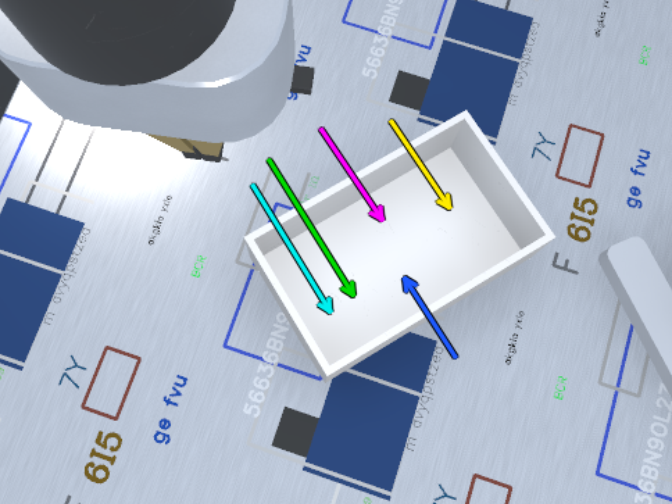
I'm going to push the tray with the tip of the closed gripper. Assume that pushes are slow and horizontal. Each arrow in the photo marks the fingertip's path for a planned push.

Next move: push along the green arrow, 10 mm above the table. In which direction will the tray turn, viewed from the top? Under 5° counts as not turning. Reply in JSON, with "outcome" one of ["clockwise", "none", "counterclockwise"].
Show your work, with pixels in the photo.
The push goes from (269, 160) to (353, 295).
In the photo, it goes mostly down.
The center of mass is at (393, 250).
The push's line passes left of the center of mass.
Pushing down, left of the center of mass, turns it counterclockwise.
Answer: {"outcome": "counterclockwise"}
